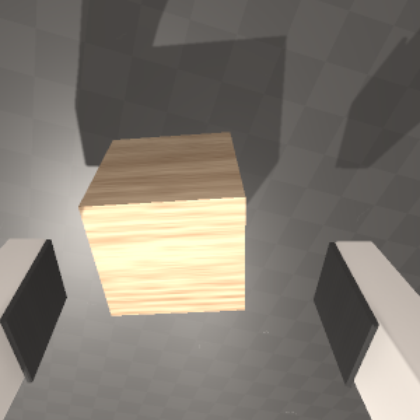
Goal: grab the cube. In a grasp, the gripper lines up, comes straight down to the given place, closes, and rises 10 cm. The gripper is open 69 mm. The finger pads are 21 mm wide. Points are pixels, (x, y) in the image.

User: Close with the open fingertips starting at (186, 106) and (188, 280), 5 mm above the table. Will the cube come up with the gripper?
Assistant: Yes
